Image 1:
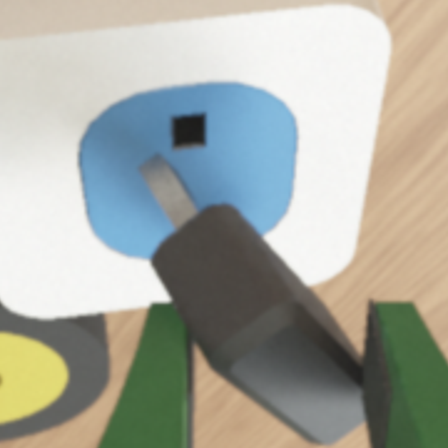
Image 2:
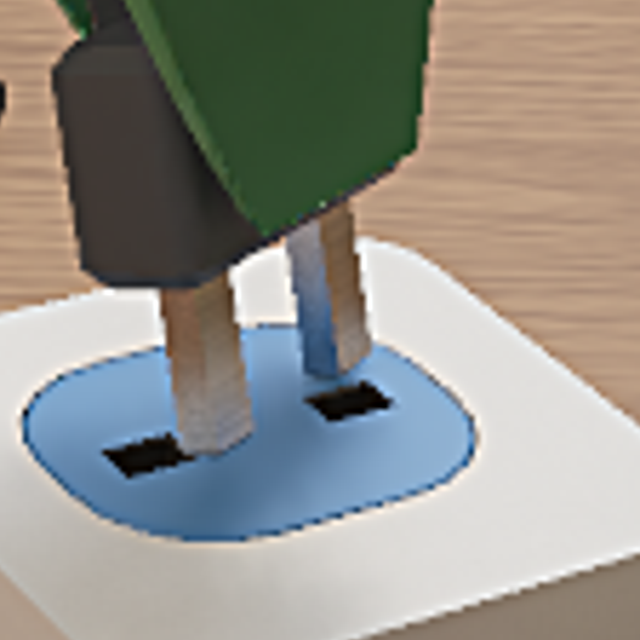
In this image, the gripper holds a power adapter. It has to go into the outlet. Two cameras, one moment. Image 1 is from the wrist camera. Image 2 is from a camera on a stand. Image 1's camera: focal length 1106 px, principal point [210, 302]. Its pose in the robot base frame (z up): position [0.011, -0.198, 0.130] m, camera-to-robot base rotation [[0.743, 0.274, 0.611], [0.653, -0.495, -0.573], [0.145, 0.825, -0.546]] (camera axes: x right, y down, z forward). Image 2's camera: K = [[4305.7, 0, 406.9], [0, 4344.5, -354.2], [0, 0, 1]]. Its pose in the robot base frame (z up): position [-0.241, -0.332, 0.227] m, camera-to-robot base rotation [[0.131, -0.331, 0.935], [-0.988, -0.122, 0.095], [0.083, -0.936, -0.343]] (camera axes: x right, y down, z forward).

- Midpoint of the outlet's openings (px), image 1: [189, 180]
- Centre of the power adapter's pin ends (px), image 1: [189, 201]
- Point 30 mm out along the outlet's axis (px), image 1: [218, 344]
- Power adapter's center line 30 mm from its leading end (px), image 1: [280, 341]
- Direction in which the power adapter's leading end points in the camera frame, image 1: [-0.44, -0.71, 0.55]
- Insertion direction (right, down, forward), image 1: [-0.15, -0.82, 0.55]
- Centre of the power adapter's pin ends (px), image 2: [280, 406]
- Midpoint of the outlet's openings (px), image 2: [250, 428]
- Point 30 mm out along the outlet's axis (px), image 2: [274, 136]
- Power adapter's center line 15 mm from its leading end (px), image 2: [257, 250]
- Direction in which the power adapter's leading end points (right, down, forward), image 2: [0.14, 0.98, 0.13]
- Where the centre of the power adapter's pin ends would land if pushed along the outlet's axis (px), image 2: [279, 422]
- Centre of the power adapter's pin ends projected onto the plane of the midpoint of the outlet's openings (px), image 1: [188, 192]
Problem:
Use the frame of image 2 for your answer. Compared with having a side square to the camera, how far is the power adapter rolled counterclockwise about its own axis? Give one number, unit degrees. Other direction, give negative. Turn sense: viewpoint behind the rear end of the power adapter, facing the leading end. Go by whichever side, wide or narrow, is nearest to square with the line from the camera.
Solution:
-34
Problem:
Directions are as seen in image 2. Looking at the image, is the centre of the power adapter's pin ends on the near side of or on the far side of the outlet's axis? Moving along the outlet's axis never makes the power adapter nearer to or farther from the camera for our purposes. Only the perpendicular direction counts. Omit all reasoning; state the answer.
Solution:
Far side
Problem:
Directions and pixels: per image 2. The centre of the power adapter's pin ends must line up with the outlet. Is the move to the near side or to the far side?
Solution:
Near side
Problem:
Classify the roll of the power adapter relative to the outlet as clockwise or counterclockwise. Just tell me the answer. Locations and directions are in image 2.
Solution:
Counterclockwise
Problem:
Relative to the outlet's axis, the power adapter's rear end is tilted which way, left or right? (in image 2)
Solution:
Left
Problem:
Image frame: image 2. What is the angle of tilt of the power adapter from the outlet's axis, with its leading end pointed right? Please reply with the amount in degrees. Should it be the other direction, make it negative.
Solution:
13
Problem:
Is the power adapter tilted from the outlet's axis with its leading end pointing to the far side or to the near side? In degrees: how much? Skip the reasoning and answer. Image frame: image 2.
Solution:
Near side, 13°
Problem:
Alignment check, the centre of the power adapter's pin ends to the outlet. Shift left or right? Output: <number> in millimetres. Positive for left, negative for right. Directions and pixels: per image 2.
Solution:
2.6
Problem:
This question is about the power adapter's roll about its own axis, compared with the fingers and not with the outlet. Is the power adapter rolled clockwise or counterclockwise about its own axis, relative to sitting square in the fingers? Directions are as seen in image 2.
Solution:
Counterclockwise
